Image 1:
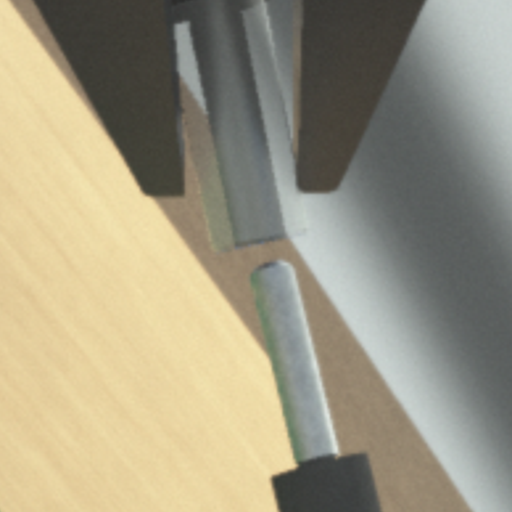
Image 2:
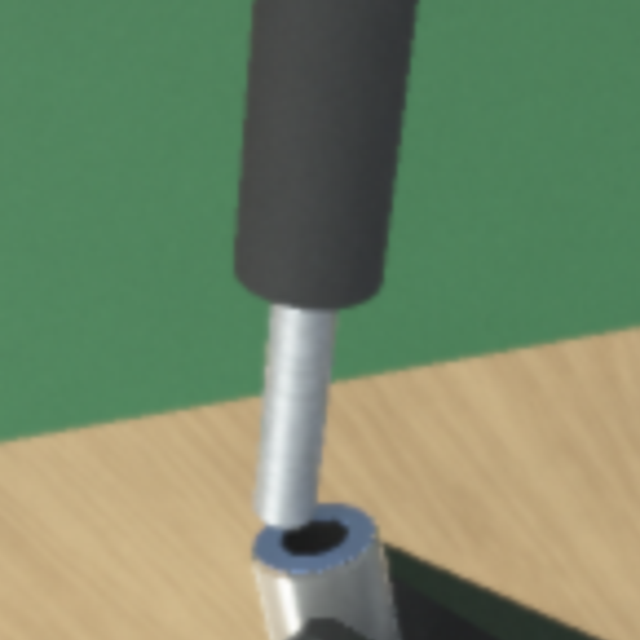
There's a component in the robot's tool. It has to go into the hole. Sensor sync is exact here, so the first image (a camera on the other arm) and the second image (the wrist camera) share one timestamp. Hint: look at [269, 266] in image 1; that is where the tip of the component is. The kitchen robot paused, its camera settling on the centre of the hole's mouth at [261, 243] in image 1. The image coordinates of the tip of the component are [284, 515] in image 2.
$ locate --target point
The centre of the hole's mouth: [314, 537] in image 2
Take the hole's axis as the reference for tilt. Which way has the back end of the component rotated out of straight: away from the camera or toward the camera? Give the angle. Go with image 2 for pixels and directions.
Toward the camera, 6°
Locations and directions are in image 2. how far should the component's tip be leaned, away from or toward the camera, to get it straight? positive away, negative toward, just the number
-6°
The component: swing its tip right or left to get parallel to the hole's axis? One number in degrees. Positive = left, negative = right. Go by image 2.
-14
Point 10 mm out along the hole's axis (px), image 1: [284, 358]
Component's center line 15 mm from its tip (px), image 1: [310, 432]
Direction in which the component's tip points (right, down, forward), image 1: [-0.24, -0.97, 0.00]
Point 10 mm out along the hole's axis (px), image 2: [286, 404]
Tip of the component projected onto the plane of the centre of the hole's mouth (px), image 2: [289, 541]
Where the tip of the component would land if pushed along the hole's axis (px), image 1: [264, 242]
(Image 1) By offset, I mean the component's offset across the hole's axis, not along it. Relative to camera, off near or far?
Far
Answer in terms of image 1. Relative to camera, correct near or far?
Near
